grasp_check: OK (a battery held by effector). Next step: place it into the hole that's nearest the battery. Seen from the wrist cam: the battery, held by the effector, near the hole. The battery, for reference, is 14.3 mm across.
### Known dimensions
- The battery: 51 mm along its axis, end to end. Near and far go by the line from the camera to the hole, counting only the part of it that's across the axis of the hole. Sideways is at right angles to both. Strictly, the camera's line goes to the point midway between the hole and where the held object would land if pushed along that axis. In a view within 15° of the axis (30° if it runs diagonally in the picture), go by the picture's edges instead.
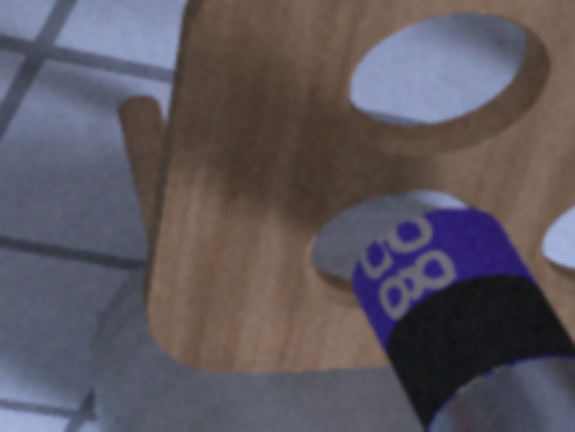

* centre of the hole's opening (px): [396, 252]
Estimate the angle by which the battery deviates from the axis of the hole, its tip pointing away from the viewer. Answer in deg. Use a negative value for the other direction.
-3
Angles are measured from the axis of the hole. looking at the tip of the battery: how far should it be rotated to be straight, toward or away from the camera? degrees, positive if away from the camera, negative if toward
+3°
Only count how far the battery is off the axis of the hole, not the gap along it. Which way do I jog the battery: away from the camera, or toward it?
away
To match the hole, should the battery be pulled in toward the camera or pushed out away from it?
Pushed out
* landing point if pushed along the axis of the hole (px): [408, 215]
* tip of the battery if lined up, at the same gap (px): [412, 294]
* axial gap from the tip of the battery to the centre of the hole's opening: 5 mm
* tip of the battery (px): [425, 257]
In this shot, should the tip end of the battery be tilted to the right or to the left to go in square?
It should be tilted to the right.
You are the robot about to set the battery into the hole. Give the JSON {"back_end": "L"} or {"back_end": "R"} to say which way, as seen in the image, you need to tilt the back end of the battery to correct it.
{"back_end": "L"}
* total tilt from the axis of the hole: 7°
